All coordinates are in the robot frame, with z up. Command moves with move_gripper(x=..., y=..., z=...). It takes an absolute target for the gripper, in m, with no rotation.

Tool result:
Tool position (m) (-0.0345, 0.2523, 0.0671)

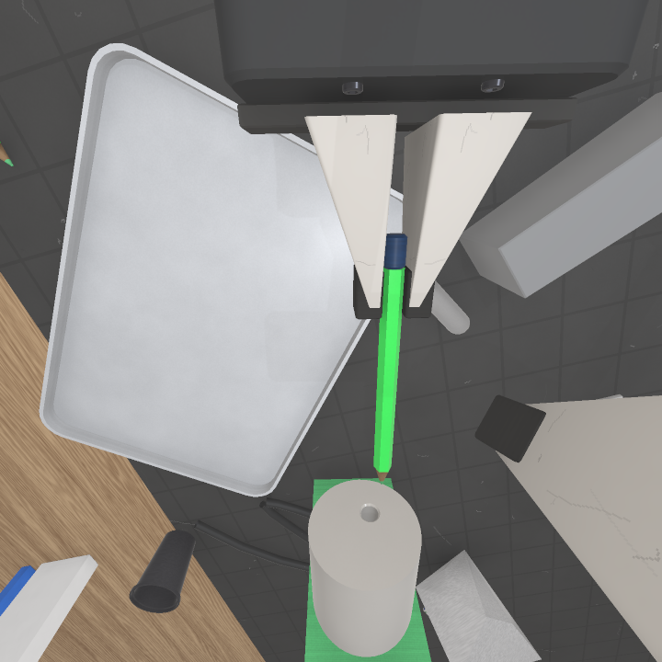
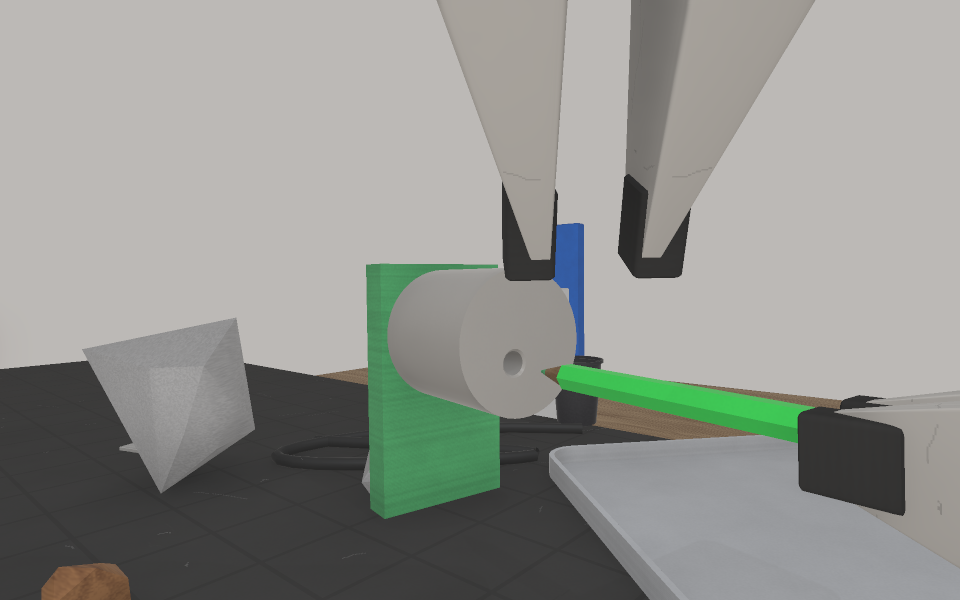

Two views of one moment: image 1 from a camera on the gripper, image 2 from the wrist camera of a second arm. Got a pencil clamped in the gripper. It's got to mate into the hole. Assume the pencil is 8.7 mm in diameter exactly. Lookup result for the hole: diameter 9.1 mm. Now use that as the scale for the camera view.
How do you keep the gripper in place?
move_gripper(x=-0.0345, y=0.2523, z=0.0671)
